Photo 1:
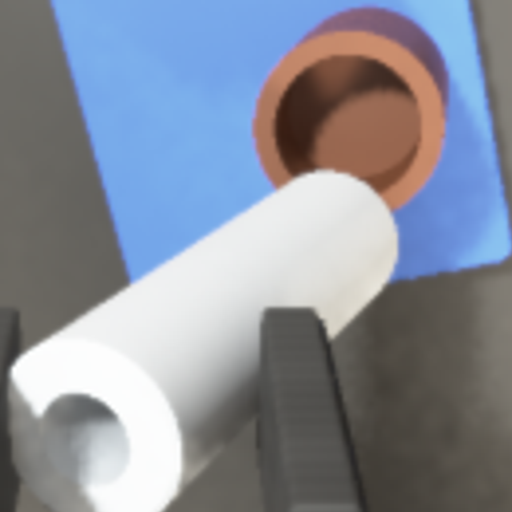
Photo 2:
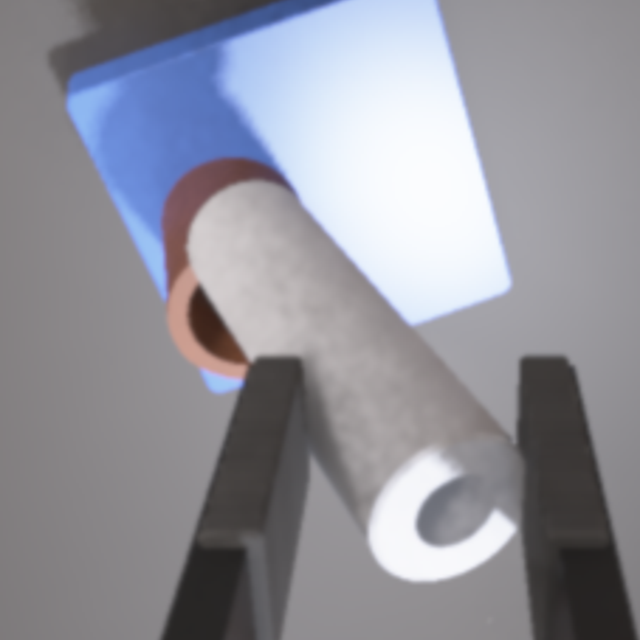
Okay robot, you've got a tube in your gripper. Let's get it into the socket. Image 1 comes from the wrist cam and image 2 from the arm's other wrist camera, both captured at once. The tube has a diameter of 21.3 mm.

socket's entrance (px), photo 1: [347, 129]
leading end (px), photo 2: [251, 242]
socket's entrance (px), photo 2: [250, 313]
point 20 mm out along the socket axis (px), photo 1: [333, 157]
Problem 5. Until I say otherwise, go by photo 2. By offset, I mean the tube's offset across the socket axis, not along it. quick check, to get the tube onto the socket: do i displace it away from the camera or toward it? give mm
away from the camera, 16.0 mm
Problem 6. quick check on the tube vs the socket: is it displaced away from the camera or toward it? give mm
toward the camera, 16.0 mm
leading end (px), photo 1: [329, 241]
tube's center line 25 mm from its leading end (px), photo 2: [303, 310]
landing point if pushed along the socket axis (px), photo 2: [249, 231]
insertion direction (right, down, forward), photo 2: [-0.22, -0.60, 0.77]
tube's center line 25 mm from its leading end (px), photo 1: [269, 290]
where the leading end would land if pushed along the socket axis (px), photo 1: [332, 234]
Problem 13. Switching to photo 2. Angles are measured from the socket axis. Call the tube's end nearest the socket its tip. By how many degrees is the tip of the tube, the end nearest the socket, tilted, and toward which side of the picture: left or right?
13° to the left
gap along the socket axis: 4.0 mm
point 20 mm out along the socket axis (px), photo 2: [261, 376]
